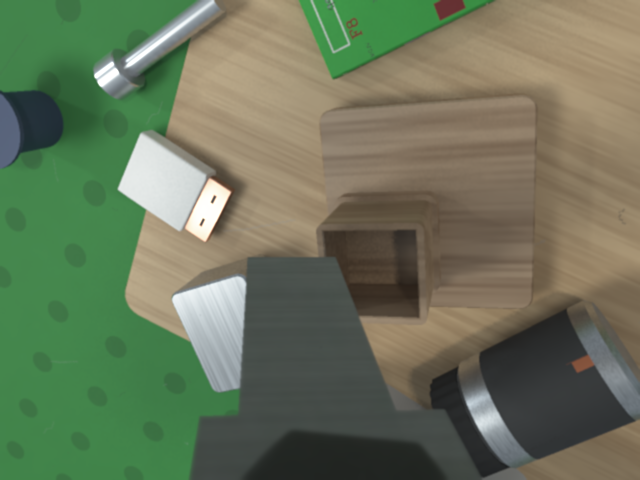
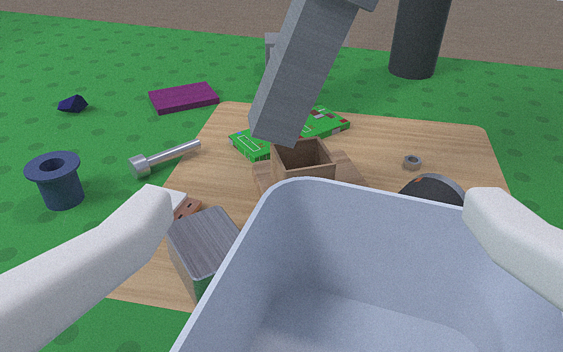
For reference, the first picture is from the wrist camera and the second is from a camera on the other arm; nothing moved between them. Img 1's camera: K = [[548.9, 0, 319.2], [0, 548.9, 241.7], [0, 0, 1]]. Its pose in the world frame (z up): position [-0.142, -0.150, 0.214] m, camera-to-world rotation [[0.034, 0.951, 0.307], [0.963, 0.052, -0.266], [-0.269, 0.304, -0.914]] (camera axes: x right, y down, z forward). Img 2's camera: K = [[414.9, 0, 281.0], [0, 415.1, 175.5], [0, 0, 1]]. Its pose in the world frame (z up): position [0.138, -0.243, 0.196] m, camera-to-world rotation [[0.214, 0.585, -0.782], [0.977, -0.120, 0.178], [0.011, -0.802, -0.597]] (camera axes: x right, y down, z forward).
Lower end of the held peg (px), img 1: (290, 297)
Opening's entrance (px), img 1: (371, 274)
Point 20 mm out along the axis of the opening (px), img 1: (358, 299)
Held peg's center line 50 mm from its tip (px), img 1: (303, 388)
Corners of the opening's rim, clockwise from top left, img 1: (323, 231), (415, 230), (419, 318), (330, 315)
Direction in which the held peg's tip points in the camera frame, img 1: [-0.10, -0.31, 0.95]
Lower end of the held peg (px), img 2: (269, 131)
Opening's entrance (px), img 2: (302, 152)
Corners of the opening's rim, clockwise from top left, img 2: (273, 144), (316, 137), (332, 162), (286, 169)
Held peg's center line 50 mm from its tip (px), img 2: (302, 54)
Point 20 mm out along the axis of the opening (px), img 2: (303, 125)
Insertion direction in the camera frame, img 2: [-0.01, 0.80, 0.60]
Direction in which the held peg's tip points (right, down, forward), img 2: [-0.37, 0.79, 0.49]
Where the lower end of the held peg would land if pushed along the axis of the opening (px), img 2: (270, 158)
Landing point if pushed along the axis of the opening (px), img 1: (308, 275)

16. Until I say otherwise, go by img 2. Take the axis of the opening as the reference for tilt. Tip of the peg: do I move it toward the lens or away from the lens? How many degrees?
Away from the lens, 5°

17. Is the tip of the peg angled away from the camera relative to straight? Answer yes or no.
no

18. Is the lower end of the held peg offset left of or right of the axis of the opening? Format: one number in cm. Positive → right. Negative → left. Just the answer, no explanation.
-2.05

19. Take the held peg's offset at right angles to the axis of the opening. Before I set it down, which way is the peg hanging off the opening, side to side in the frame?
Left

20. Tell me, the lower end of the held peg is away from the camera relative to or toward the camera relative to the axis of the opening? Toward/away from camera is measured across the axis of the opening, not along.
Toward

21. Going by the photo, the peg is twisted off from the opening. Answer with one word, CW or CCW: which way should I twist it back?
CCW

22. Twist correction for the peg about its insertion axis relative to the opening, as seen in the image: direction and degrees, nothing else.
counterclockwise 8°

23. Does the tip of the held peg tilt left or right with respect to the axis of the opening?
Left

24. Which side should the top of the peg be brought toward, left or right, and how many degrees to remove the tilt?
Left, 21°

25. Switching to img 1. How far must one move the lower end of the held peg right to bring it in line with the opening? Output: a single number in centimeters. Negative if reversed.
2.14

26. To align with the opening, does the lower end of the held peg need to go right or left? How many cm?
Right, 2.14 cm

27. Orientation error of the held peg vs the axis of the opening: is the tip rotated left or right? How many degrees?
Left, 22°

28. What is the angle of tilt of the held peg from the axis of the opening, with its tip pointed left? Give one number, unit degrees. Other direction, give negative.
22
